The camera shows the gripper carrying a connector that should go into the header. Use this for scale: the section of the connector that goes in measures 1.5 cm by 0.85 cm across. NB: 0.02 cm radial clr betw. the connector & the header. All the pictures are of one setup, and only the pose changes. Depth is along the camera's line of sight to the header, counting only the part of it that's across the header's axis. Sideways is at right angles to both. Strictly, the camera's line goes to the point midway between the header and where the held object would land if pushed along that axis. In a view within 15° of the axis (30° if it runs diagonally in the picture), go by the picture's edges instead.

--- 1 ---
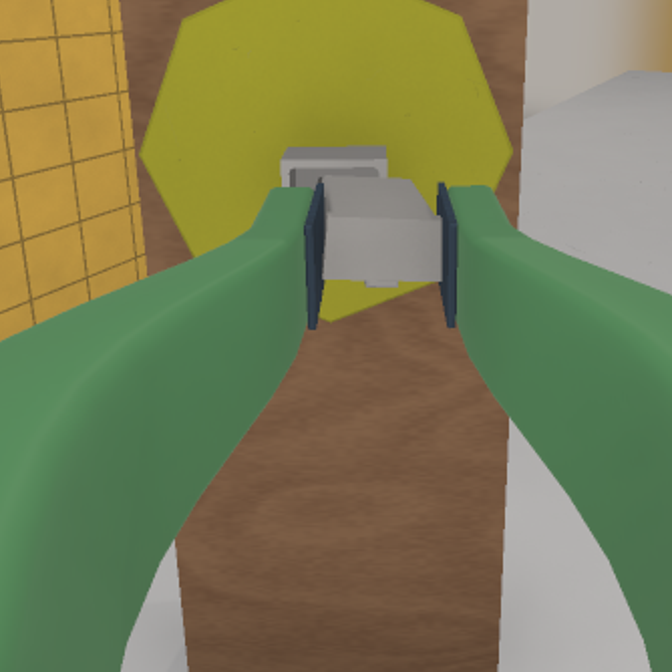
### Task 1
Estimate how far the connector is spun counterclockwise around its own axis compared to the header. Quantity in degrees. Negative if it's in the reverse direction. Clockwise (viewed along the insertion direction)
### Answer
-6
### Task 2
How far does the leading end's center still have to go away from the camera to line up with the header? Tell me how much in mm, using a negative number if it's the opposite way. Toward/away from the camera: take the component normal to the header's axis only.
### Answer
0.7
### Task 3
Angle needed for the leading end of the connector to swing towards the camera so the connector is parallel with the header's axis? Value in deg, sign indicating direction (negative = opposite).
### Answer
1
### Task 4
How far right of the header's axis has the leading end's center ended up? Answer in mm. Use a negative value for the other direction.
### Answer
5.4
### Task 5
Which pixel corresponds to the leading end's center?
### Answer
(365, 201)
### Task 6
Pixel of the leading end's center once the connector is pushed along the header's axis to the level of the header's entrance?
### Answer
(366, 192)
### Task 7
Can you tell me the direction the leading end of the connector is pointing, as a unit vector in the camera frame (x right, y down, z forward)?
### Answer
[-0.14, -0.26, 0.96]

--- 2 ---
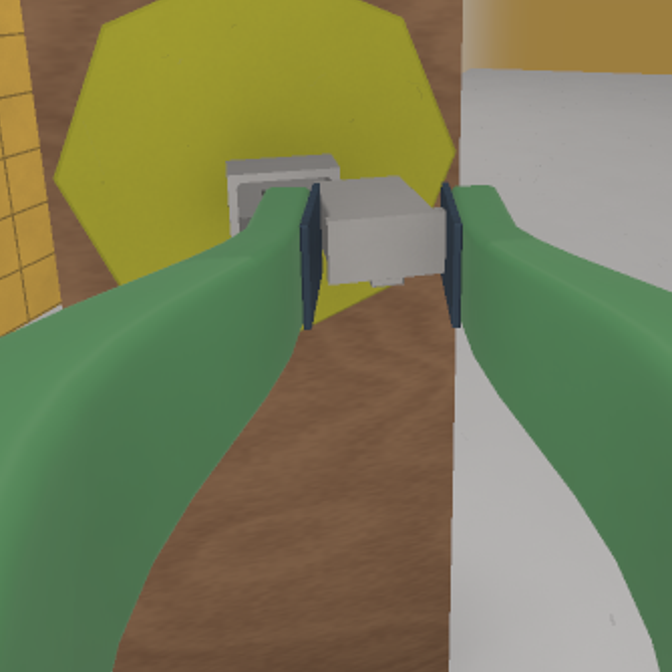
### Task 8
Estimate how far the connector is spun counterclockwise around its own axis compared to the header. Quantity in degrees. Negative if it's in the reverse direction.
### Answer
0
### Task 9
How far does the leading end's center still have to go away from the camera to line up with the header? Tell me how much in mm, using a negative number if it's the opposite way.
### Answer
-4.8
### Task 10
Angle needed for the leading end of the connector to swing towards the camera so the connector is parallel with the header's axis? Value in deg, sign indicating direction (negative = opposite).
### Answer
1
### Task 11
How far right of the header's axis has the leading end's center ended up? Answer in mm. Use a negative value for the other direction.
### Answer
10.6
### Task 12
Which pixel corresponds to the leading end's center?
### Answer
(357, 203)
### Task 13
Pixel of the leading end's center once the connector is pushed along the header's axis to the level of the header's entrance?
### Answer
(356, 202)
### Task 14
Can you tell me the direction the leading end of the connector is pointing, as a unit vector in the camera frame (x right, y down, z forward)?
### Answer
[-0.22, -0.23, 0.95]

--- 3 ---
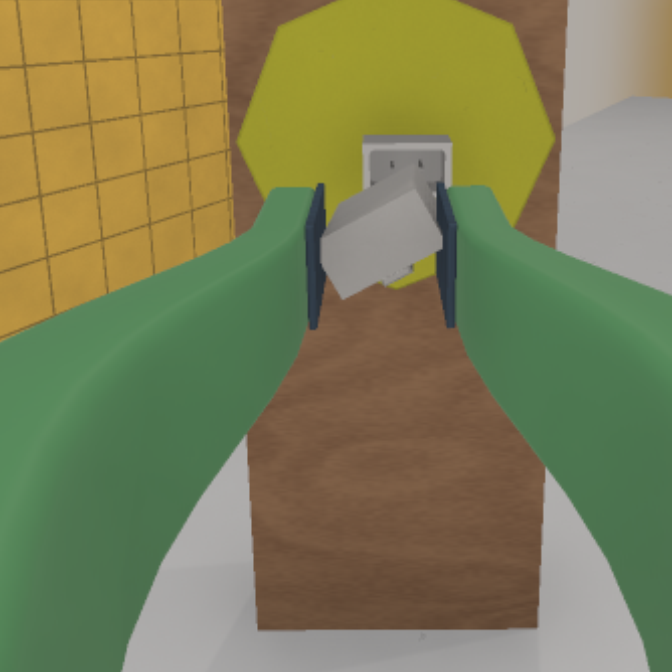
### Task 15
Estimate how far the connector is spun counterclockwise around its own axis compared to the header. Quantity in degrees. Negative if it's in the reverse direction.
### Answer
29
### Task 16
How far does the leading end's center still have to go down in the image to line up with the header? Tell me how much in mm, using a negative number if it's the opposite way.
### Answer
0.6
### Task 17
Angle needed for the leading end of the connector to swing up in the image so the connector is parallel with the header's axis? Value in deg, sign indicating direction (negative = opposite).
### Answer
1
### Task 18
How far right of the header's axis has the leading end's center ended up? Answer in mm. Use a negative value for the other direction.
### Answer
-4.3
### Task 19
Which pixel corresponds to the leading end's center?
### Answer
(387, 205)
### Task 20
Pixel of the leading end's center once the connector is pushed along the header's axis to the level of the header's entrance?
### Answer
(386, 168)
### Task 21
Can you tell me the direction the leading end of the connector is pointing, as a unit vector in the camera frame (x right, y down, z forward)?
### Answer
[0.08, -0.19, 0.98]
